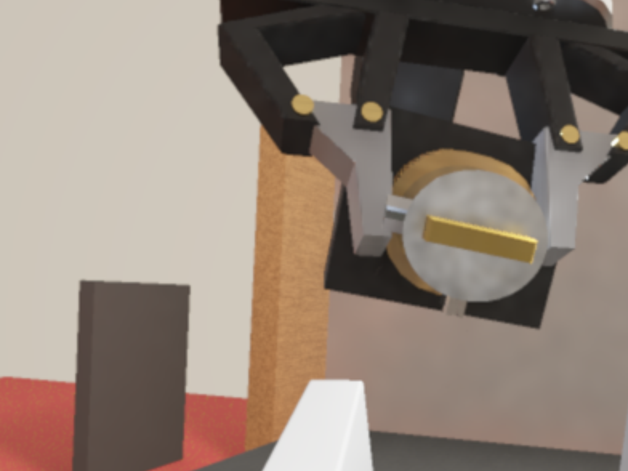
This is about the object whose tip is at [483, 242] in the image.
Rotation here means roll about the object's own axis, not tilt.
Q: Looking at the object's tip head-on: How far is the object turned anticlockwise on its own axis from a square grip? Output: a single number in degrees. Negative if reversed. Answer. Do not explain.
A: -8
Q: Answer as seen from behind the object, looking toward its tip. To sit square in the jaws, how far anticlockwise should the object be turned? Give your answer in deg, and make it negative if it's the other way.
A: -8
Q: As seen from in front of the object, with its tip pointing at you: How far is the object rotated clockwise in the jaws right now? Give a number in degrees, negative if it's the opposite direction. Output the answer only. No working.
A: +8
